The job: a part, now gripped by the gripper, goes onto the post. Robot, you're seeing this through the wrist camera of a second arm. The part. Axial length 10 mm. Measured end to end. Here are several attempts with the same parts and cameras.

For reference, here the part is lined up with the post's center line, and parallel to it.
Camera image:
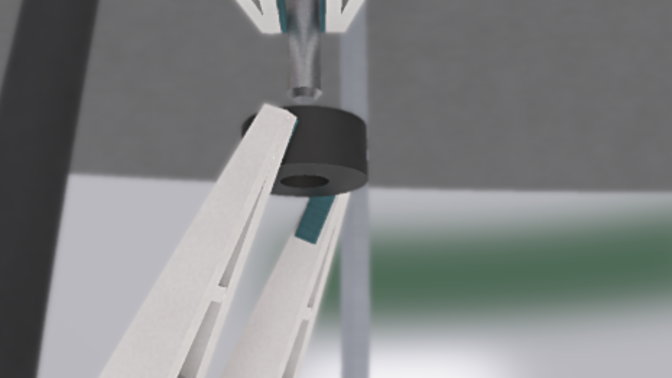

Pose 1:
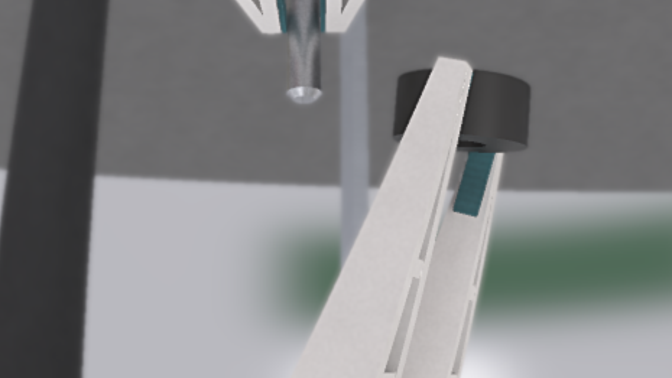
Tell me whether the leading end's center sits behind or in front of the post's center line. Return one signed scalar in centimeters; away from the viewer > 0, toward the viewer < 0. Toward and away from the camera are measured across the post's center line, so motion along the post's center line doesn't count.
-1.08

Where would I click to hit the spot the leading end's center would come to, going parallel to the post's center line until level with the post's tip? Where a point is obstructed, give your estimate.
[462, 68]

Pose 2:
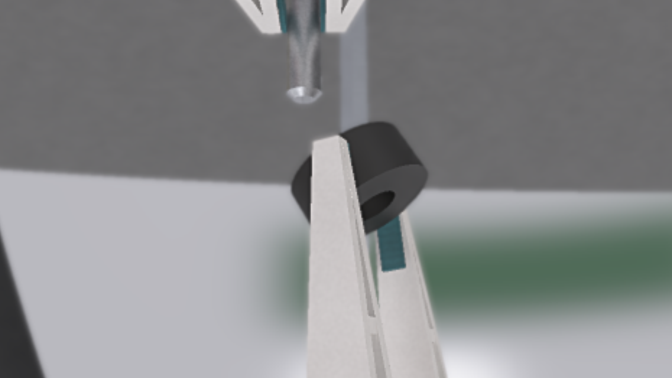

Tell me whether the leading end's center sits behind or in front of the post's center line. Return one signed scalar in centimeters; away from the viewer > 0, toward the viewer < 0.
0.23

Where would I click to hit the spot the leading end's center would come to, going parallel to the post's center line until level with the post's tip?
[343, 104]

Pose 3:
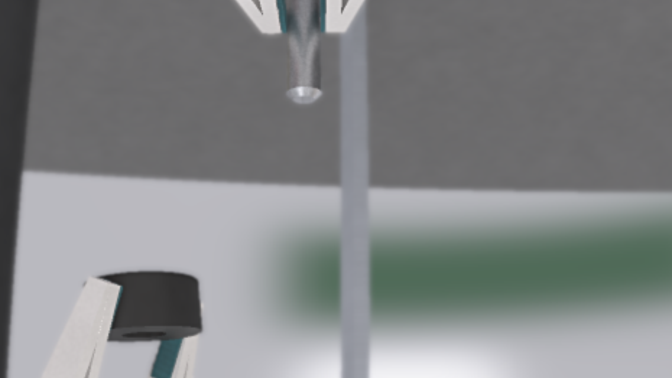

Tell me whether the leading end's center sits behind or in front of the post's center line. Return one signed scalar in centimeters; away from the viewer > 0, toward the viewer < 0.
1.86

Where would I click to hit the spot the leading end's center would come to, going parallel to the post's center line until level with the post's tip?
[149, 129]

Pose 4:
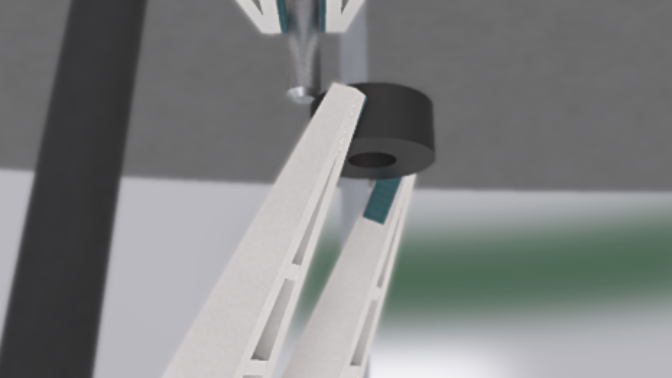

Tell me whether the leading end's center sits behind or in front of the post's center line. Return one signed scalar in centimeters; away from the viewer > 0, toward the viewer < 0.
0.05

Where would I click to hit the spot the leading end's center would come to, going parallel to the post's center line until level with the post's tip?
[371, 99]

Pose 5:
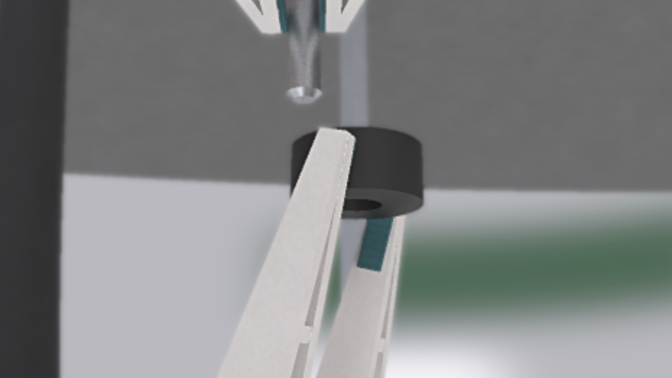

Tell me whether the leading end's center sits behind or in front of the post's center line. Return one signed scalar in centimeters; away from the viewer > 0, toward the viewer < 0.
-0.47

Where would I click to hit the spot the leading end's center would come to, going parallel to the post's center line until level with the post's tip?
[355, 88]

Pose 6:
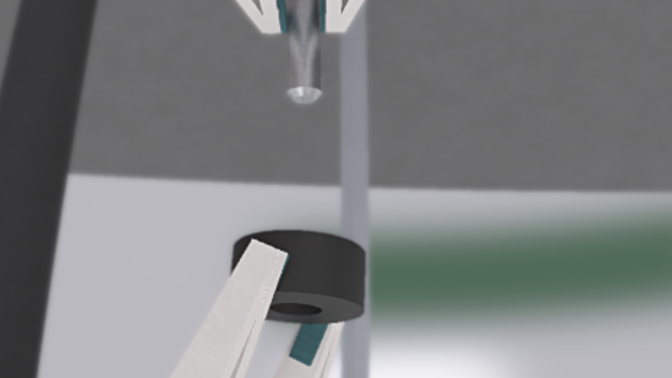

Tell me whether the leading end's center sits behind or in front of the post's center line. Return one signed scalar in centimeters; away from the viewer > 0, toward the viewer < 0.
-0.21

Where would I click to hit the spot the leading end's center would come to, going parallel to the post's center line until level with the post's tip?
[299, 95]

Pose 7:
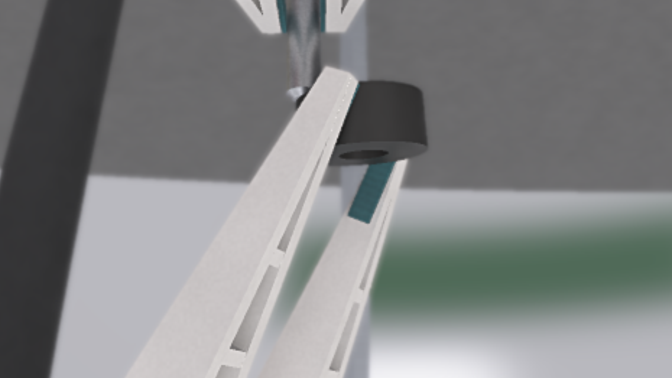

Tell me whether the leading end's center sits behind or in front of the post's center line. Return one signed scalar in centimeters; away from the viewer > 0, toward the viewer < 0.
-0.44

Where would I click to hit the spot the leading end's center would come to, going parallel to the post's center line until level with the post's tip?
[359, 89]
